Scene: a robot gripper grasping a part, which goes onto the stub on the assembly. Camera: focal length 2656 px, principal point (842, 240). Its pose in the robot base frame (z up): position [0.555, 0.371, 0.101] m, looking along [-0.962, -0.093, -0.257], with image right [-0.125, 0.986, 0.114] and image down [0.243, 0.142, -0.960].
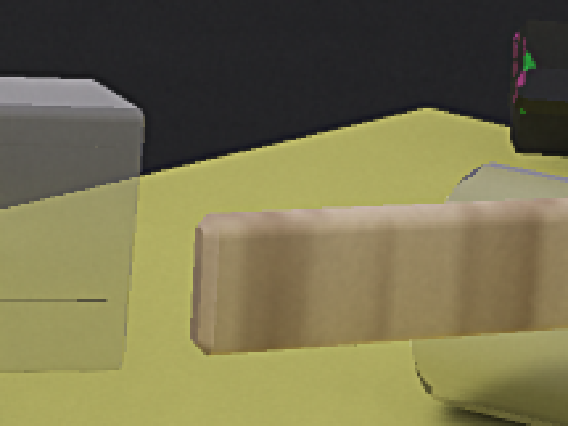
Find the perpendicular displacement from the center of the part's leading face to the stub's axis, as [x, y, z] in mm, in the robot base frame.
[3.9, 3.3, -3.5]
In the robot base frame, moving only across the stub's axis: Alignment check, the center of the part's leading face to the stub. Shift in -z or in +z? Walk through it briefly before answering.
Move down in the image ≈ 4.9 mm, along [0.23, 0.19, -0.95]
Move away from the camera ≈ -3.8 mm, along [-0.73, -0.61, -0.30]
z: 4.9 × -0.95 + -3.8 × -0.3 = -3.5 mm
Answer: -z
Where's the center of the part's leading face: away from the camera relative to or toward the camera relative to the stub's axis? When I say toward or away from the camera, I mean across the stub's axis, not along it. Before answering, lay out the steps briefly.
Leading end at (108, 223), stub at (196, 285)
Gap along the axis ≈ 5.1 mm
Pushed straight on, it lands at (175, 220)
Its miss has a component of 17.4 px away from the camera
Scale that way ≈ 4.57 px/mm
Offset = 17.4 / 4.57 = 3.8 mm
Answer: away
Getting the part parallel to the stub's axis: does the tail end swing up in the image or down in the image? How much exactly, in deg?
down, 3°
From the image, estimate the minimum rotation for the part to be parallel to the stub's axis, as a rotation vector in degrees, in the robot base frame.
[2, 2, 0]
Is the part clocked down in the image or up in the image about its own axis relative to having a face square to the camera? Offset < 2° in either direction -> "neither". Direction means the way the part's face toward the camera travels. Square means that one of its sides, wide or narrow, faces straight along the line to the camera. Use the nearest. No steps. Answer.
down
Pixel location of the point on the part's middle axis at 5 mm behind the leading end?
(41, 223)
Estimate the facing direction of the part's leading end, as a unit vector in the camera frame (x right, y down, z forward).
[0.83, 0.00, 0.56]
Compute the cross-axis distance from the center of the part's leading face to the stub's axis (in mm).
6.2 mm
